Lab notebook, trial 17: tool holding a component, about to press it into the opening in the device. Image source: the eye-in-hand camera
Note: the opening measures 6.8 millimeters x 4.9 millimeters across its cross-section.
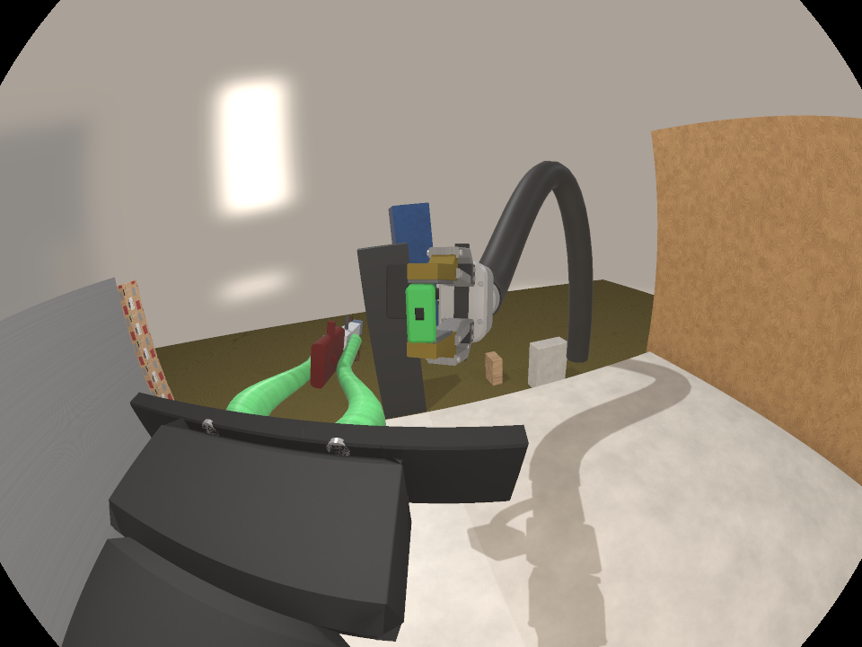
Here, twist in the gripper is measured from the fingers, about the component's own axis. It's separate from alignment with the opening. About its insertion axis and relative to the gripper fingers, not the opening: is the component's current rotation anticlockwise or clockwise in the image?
clockwise
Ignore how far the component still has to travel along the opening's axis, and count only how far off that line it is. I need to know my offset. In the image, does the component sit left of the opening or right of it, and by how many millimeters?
Left of it, 25.8 mm
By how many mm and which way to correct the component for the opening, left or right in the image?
25.8 mm right
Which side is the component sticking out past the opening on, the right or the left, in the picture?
left
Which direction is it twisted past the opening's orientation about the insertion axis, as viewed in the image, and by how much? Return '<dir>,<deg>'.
clockwise,11
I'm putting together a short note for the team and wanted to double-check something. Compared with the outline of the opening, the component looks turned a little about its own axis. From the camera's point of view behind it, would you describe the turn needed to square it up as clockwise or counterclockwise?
Counterclockwise
